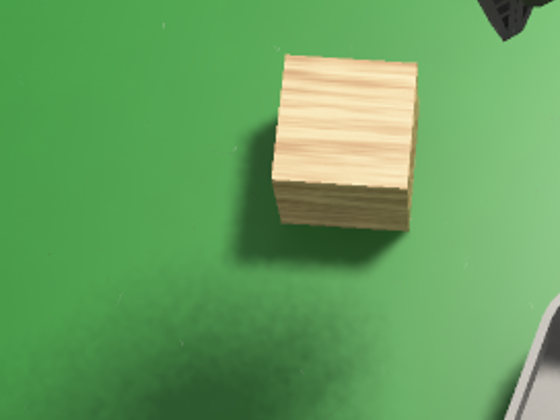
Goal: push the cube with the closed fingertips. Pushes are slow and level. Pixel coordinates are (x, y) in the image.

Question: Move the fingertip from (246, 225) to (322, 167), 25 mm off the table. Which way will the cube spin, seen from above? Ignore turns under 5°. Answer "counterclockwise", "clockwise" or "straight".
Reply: straight
